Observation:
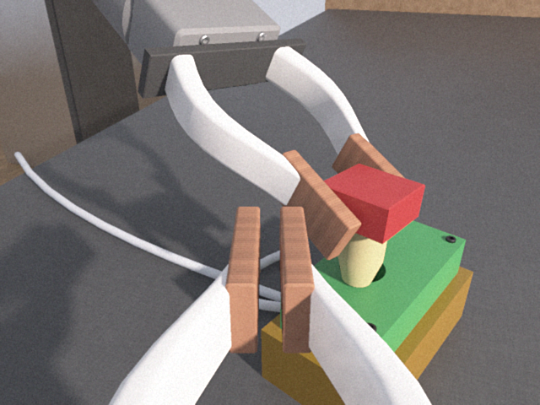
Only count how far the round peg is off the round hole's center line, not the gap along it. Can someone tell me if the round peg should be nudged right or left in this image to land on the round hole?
It should be nudged right.

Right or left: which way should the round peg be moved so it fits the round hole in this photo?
right

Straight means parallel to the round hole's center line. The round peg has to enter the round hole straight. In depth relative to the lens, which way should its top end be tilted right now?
Toward the lens

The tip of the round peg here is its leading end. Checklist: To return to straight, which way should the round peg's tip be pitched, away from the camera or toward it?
The tip should be pitched 4° away from the camera.

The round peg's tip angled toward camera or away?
toward

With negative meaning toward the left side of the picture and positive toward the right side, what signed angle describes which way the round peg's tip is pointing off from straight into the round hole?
-2°

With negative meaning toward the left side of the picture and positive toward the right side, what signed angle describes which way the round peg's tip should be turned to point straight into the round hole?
+2°

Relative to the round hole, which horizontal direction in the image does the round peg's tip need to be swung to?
Right

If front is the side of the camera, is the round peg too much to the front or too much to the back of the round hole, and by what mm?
Too much to the front, 9 mm.

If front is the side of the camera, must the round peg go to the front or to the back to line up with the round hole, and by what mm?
To the back, 9 mm.

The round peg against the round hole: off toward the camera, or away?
toward the camera
